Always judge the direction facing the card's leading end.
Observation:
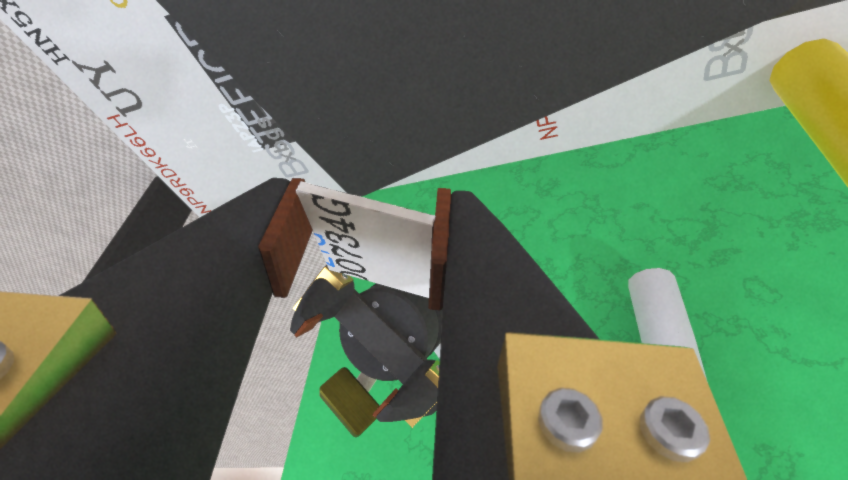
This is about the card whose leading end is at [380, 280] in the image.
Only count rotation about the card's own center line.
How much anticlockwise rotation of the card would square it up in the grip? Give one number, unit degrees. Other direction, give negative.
-12

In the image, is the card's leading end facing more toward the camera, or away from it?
away
